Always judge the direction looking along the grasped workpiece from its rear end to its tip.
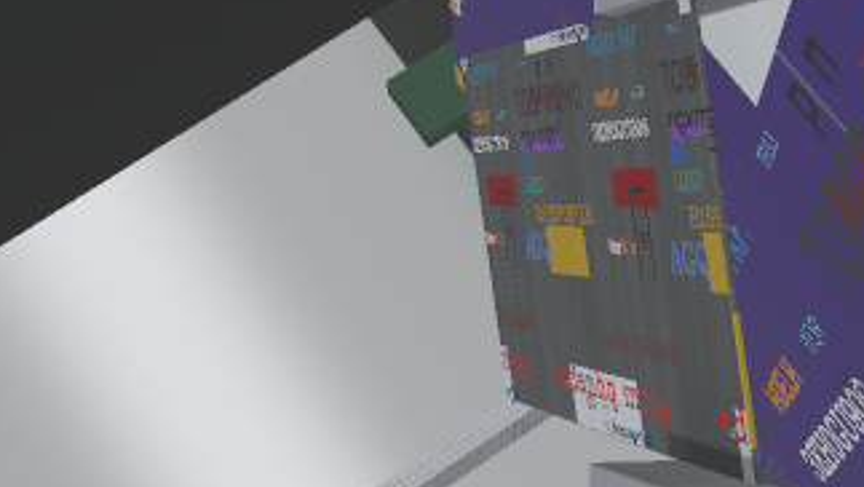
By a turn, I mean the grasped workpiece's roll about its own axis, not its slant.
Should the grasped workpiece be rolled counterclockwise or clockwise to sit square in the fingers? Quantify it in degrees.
clockwise, 9°
